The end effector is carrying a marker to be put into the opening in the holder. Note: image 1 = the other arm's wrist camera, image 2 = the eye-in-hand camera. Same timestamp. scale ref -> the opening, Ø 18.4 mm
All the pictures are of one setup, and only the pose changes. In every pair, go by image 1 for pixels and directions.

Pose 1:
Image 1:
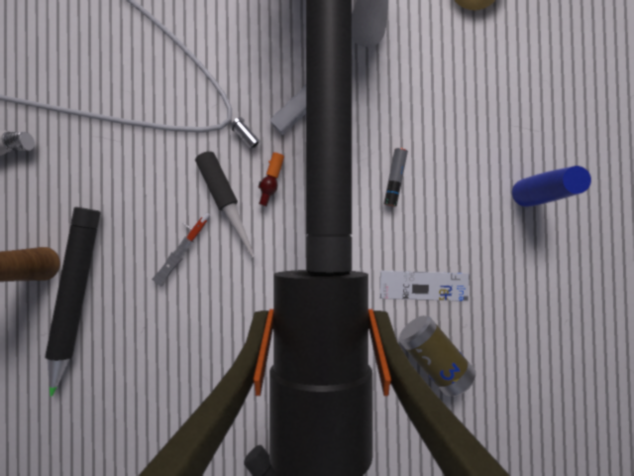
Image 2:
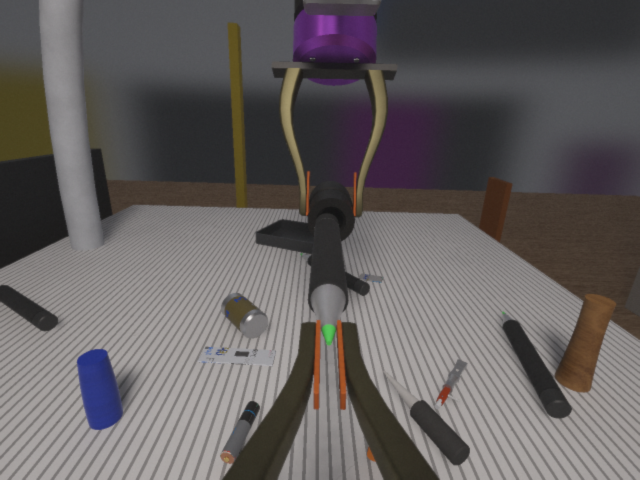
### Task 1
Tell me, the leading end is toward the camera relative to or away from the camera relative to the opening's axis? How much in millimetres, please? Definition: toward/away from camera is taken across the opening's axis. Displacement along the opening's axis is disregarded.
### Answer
2 mm away

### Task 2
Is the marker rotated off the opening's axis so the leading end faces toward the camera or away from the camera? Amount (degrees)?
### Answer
0°
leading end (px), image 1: (328, 272)

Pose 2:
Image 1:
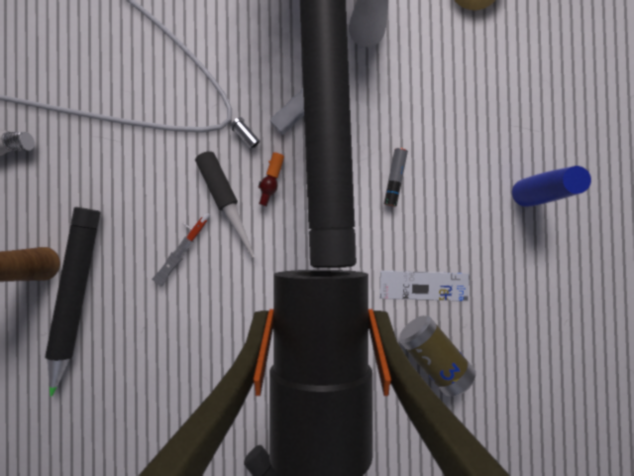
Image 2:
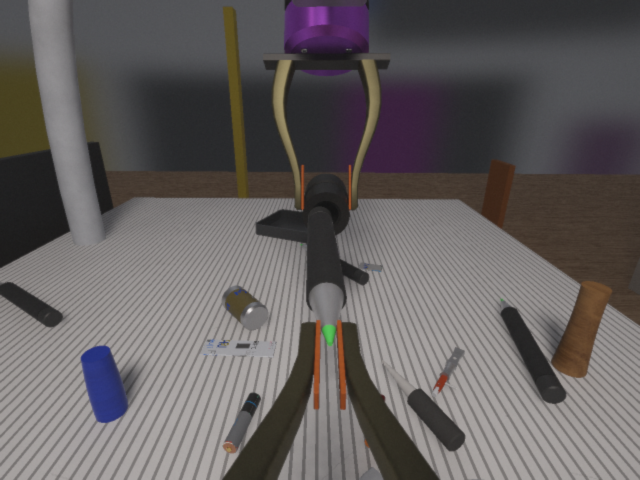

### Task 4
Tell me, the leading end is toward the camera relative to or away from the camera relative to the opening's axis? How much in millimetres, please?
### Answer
1 mm away

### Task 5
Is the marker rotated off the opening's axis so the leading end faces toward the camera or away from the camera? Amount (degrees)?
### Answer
0°
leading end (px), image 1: (333, 266)

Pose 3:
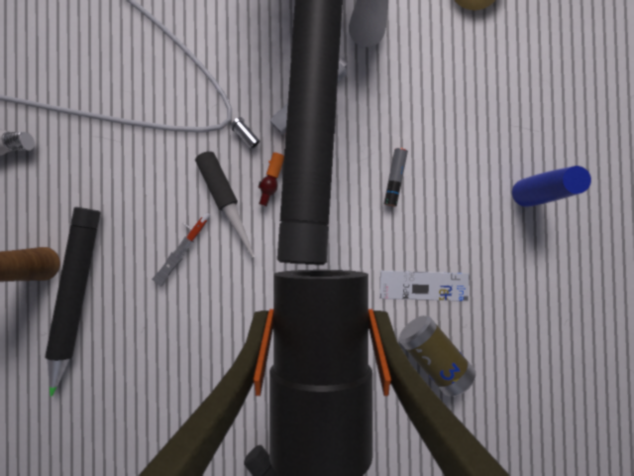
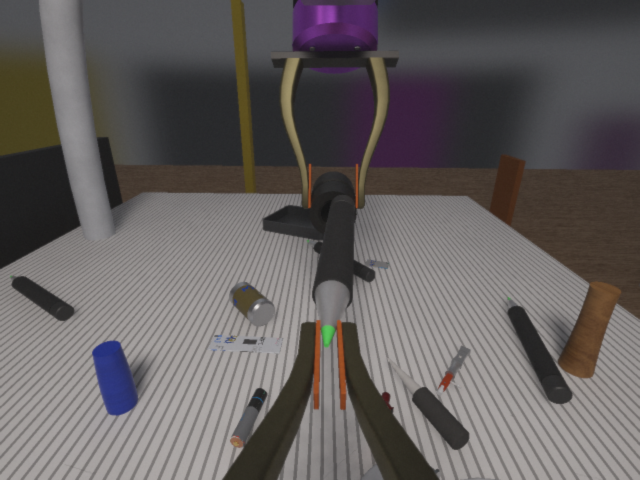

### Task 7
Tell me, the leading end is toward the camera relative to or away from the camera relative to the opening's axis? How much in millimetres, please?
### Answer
8 mm toward

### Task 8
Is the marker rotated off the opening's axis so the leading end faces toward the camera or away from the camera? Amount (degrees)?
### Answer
3° toward
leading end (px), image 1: (301, 263)
